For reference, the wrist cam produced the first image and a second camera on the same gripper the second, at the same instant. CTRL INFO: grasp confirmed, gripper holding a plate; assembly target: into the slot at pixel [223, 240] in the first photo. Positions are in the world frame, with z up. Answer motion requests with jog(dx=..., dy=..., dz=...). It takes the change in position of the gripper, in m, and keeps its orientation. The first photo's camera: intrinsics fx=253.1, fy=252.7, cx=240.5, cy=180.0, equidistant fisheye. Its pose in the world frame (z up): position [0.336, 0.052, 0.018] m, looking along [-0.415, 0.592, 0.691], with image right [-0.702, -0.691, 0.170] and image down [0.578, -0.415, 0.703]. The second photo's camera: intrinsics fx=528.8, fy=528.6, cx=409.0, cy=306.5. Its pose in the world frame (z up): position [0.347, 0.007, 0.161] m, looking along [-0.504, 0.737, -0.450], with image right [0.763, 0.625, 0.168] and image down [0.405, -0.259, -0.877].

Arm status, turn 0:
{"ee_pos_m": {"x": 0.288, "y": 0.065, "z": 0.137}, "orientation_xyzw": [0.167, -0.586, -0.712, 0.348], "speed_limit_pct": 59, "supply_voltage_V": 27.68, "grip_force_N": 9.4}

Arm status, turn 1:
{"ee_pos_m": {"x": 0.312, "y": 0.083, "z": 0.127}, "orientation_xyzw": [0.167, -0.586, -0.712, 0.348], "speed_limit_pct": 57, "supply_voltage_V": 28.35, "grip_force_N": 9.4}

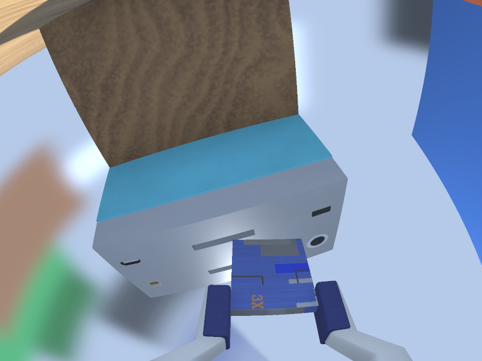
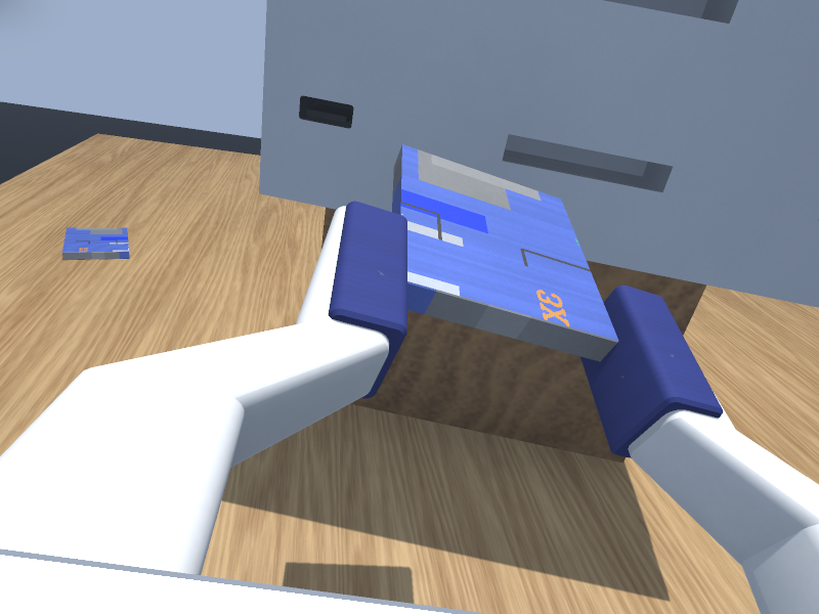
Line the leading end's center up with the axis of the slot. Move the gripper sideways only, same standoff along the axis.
jog(dx=0.020, dy=0.013, dz=0.006)

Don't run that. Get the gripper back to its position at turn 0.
jog(dx=-0.024, dy=-0.018, dz=0.010)
